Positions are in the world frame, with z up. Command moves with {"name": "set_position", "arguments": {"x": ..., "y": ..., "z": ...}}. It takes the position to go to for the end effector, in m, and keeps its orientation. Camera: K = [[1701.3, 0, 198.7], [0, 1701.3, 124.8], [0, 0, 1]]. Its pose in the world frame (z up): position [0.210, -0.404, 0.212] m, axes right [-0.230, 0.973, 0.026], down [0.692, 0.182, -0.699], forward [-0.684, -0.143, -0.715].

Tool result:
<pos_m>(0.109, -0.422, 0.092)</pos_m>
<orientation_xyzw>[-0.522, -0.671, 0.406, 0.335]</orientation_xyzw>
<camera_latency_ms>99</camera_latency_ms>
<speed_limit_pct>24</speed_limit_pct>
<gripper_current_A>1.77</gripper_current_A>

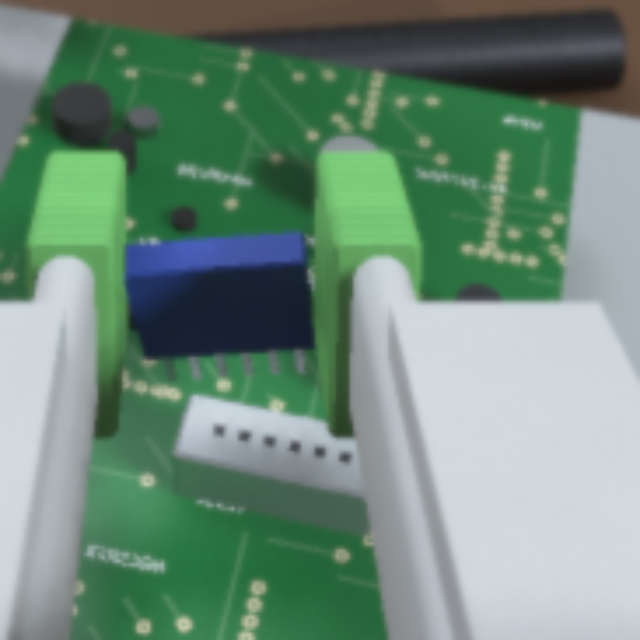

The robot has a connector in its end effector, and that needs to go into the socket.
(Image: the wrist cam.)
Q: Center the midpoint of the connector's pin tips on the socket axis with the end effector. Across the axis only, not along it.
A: {"name": "set_position", "arguments": {"x": 0.112, "y": -0.417, "z": 0.092}}

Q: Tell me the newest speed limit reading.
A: 24%

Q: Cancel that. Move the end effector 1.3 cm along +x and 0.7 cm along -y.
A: {"name": "set_position", "arguments": {"x": 0.122, "y": -0.429, "z": 0.092}}
